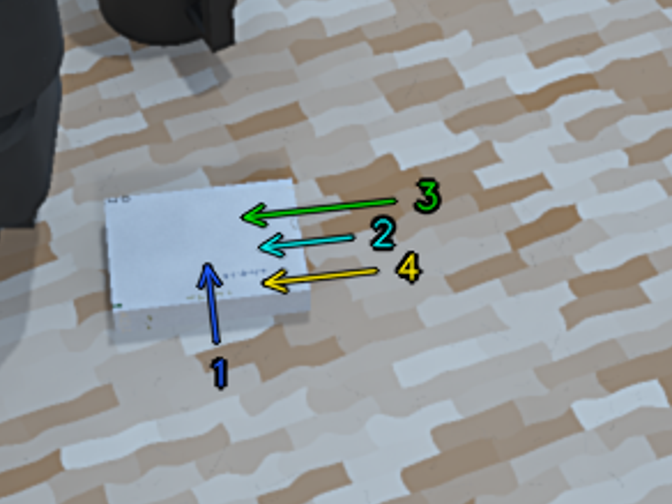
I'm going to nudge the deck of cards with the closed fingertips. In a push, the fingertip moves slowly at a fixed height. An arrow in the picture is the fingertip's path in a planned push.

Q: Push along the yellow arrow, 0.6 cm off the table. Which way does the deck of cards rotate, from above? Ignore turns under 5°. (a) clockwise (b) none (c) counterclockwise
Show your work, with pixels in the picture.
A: The push goes from [375, 270] to [266, 283].
In the picture, it goes mostly left.
The center of mass is at [205, 254].
The push's line passes below the center of mass.
Pushing left, below the center of mass, turns it clockwise.
Answer: a
